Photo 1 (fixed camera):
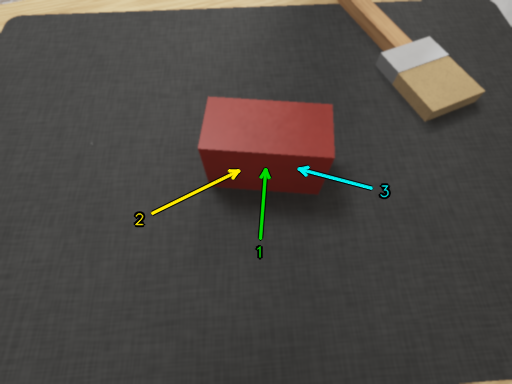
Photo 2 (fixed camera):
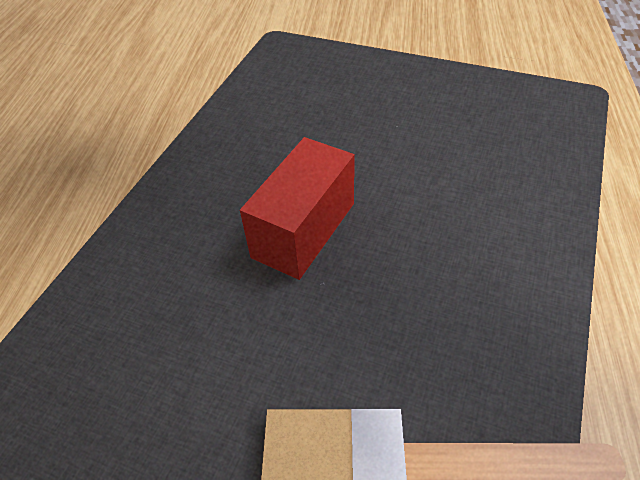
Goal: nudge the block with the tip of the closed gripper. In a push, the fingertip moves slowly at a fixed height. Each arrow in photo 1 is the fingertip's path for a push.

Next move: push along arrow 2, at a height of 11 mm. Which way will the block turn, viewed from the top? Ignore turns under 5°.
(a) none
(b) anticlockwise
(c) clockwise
c
